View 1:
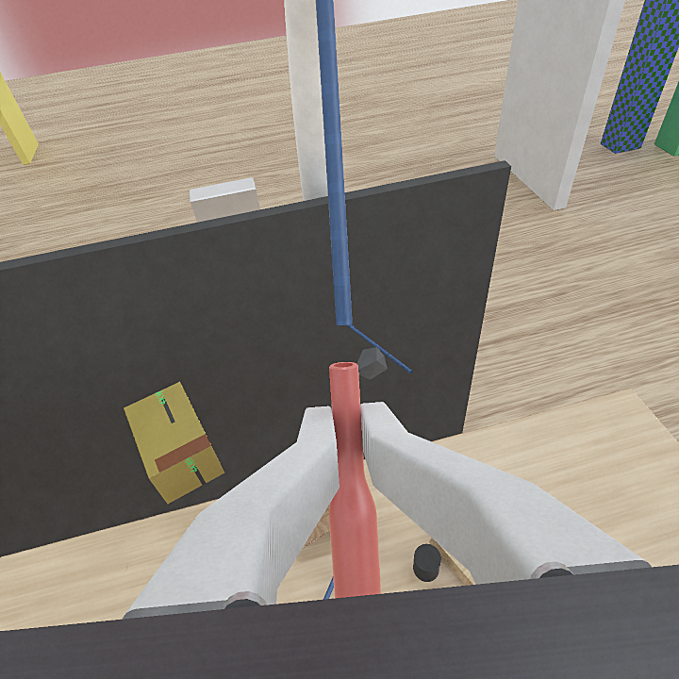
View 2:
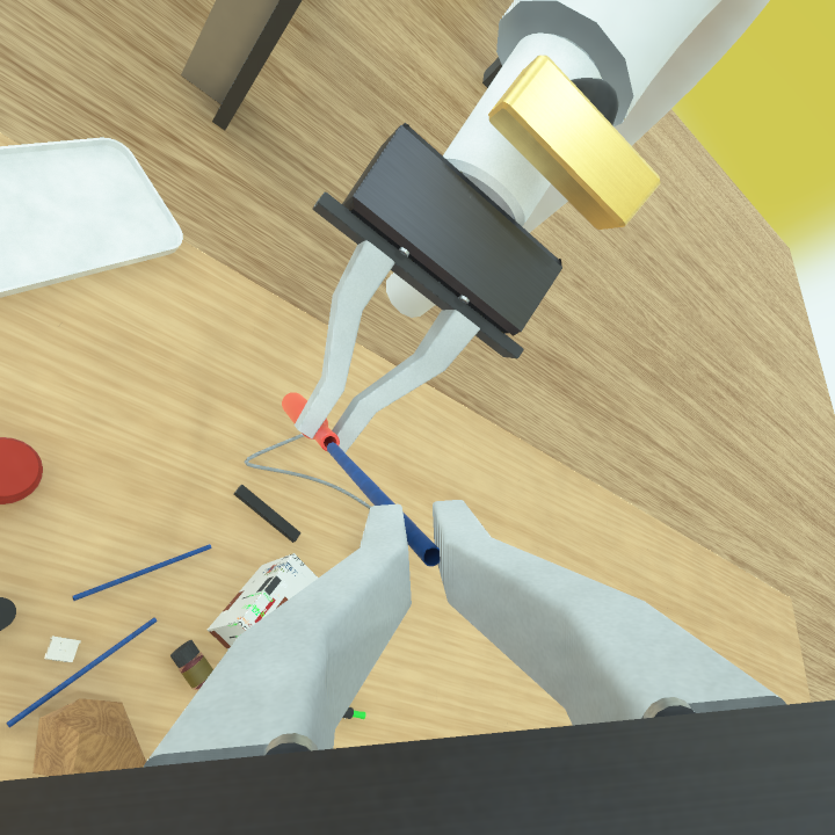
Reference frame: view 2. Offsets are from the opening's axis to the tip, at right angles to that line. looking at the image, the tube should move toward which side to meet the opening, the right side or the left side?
the right side

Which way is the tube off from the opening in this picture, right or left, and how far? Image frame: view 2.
Left, 1.2 mm
